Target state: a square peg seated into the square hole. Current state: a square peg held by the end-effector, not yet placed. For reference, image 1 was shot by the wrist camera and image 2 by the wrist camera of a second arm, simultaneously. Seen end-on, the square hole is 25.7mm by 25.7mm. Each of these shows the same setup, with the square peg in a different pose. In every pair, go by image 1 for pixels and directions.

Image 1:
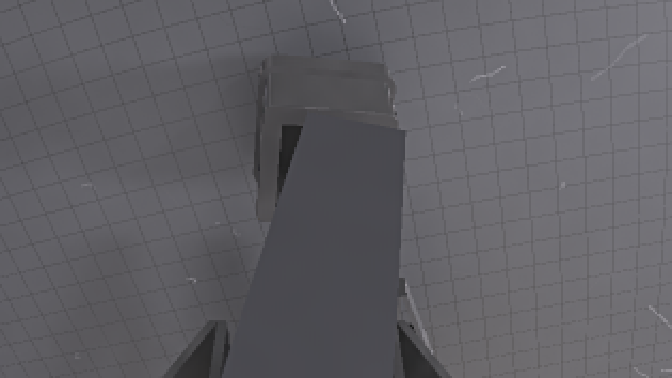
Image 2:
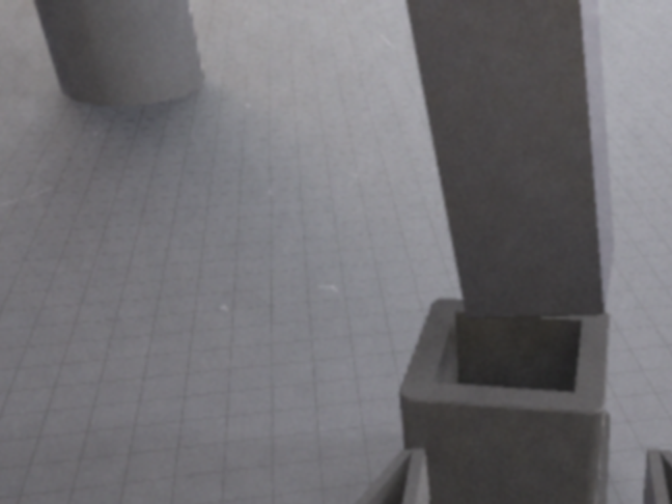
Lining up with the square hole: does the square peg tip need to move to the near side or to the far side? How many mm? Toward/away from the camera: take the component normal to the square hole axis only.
6.5 mm to the far side

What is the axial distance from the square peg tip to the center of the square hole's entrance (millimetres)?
9.9

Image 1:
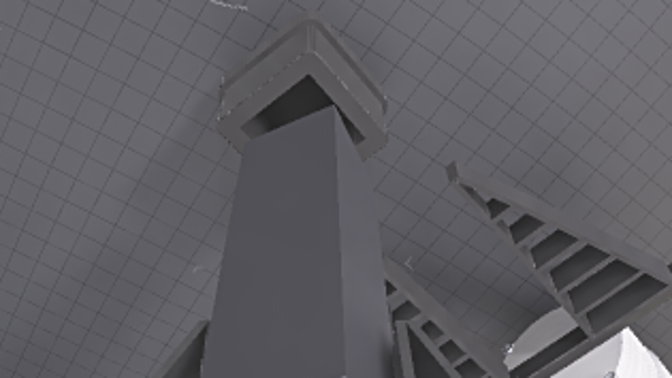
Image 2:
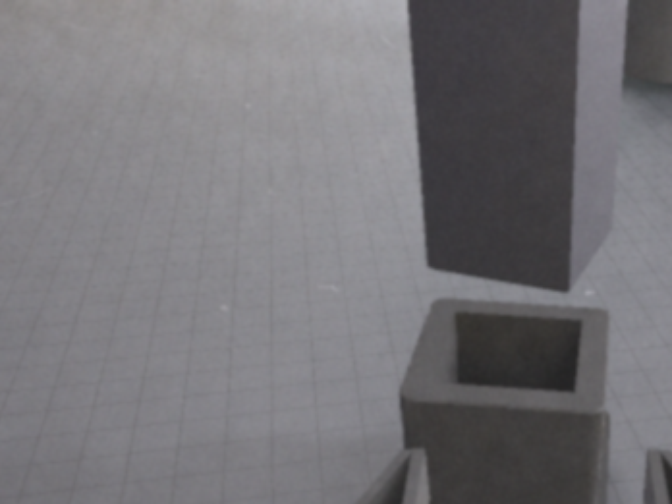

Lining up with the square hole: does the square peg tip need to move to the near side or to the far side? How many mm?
0.7 mm to the far side

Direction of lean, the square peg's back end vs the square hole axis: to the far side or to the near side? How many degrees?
0 degrees

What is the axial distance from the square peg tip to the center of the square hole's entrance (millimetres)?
20.6

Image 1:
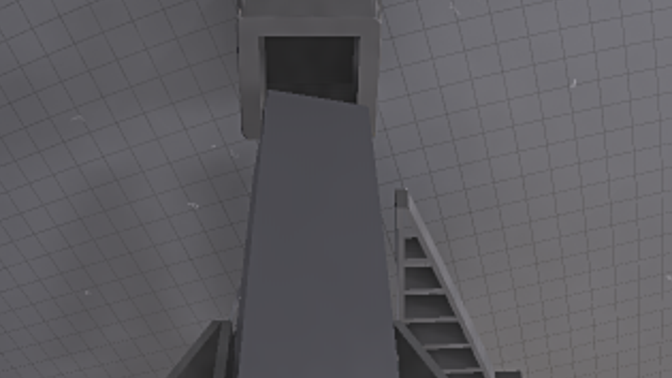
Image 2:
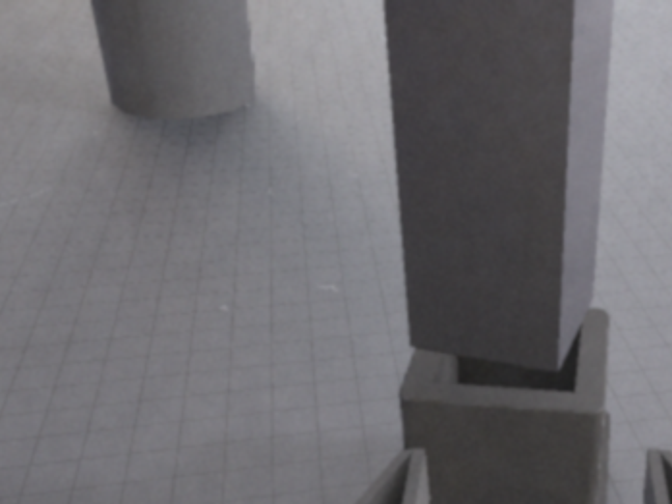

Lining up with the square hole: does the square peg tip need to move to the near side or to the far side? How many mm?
10.9 mm to the near side

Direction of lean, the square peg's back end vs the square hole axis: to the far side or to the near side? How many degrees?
0 degrees

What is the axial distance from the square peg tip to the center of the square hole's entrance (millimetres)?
11.6

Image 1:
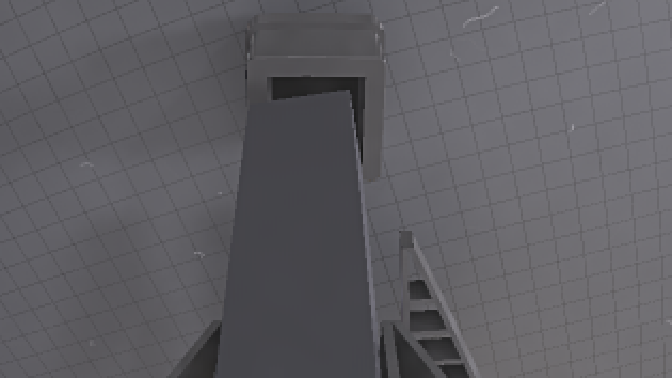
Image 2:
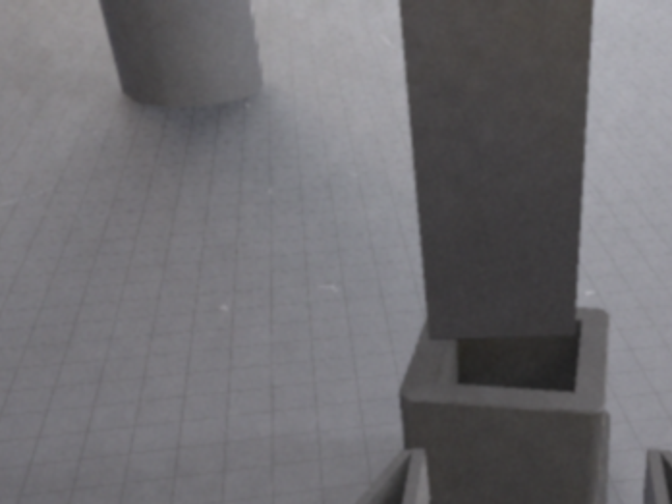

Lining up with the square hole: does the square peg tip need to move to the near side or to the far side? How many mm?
0.1 mm to the near side

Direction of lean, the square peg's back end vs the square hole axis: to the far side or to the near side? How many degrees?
6 degrees to the far side

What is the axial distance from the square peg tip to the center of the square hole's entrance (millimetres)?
10.8

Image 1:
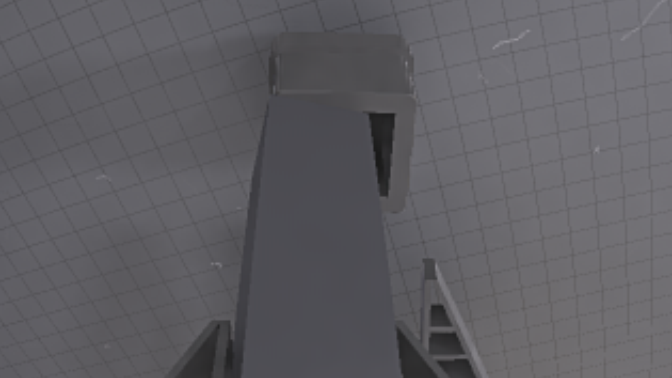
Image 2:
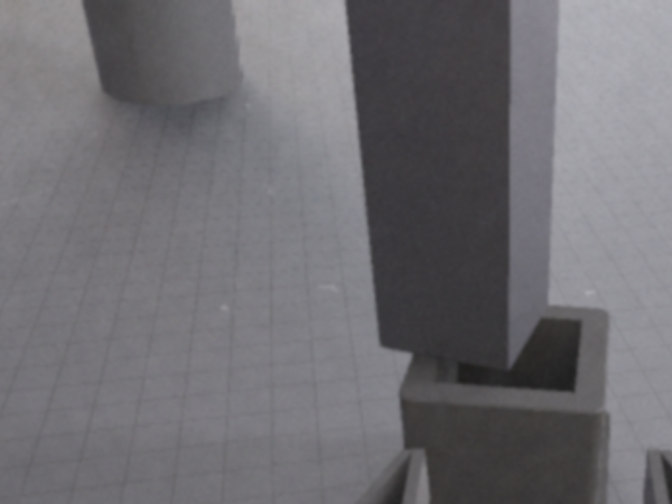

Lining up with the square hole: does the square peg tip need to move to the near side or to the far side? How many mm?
4.3 mm to the far side

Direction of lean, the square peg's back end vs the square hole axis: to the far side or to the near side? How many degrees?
0 degrees

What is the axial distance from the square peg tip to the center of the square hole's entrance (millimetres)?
1.6

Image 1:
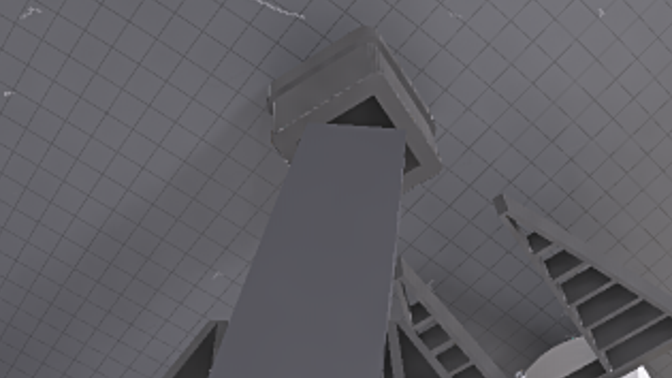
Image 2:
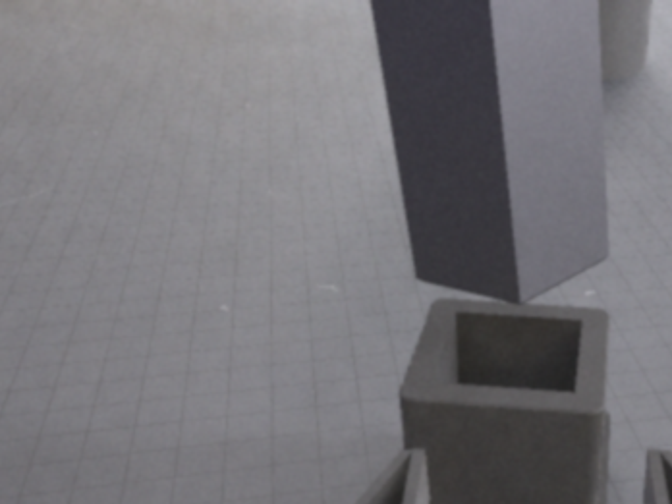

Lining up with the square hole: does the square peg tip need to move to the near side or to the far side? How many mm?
3.0 mm to the far side

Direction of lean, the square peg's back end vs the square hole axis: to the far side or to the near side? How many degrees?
3 degrees to the near side

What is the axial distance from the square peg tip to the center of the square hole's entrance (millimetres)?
14.5
